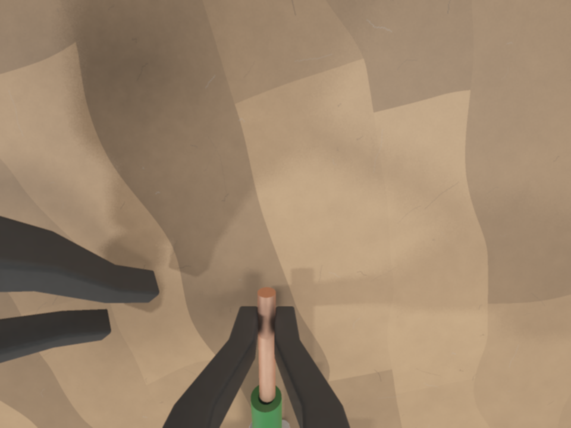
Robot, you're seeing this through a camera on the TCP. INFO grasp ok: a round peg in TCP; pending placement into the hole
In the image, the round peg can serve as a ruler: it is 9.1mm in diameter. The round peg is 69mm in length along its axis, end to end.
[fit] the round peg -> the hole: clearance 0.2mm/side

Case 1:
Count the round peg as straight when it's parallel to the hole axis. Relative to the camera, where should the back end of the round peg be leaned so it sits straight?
Toward the camera
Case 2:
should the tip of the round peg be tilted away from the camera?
yes
